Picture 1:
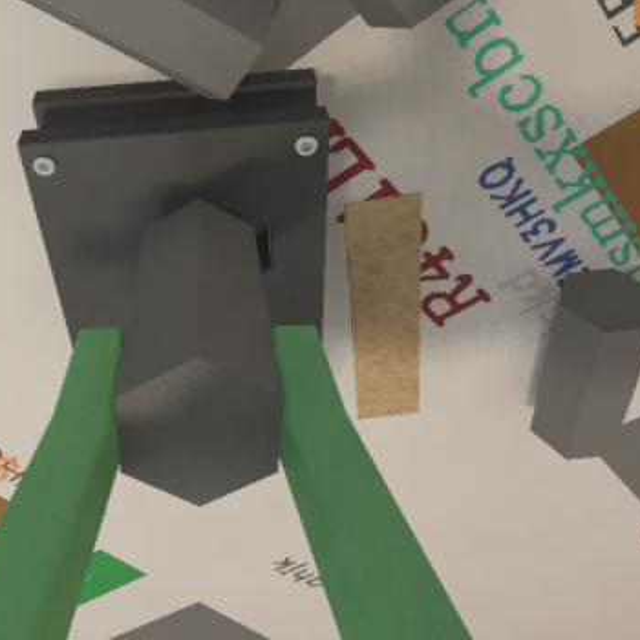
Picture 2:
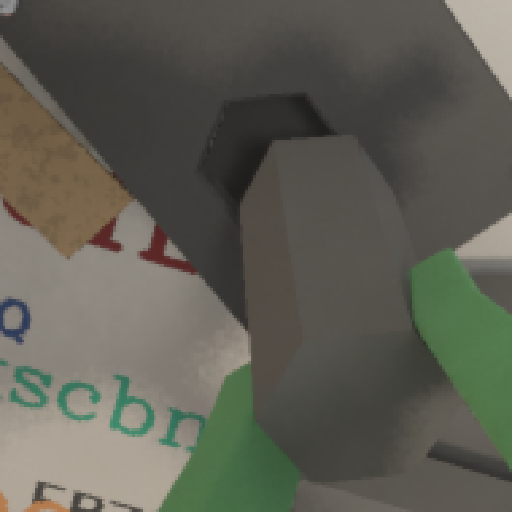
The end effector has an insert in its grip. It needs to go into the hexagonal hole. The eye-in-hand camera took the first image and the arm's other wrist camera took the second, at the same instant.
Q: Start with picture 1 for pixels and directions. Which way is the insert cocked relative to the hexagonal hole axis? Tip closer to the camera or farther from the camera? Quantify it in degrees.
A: 14° farther

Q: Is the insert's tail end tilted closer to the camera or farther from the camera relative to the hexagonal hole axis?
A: Closer

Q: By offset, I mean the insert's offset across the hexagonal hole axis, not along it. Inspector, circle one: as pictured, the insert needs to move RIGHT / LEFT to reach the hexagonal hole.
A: Right

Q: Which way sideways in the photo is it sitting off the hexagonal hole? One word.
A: left

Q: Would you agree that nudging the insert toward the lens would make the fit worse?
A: Yes

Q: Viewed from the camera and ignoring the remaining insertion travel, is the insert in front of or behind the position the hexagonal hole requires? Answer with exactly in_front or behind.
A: in_front

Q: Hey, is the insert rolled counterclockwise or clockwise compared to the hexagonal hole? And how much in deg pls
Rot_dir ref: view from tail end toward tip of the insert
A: 4° clockwise

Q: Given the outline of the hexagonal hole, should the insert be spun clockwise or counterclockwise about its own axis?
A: Counterclockwise
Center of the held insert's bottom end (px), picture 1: (199, 255)
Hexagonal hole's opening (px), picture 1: (221, 250)
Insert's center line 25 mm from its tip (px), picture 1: (199, 310)
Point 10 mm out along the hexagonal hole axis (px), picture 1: (222, 277)
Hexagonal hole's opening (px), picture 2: (273, 164)
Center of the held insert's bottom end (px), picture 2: (317, 199)
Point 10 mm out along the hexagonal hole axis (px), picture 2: (269, 178)
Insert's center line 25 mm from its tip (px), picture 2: (331, 268)
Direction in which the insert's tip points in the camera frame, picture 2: [-0.13, -0.52, 0.85]
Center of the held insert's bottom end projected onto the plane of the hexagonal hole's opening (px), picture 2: (319, 183)
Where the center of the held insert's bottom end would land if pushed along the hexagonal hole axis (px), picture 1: (198, 226)

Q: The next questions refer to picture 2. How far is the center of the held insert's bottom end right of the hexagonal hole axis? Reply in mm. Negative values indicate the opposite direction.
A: 9.7
